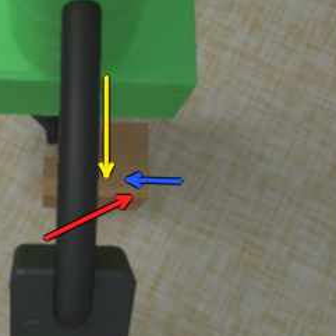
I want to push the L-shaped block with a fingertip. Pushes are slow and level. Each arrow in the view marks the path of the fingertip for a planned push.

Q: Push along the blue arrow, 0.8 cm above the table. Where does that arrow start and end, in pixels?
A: From [180, 181] to [128, 179]

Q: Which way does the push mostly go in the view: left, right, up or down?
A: left

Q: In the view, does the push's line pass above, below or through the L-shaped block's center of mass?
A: Through it

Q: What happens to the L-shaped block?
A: It slides along with almost no turn.
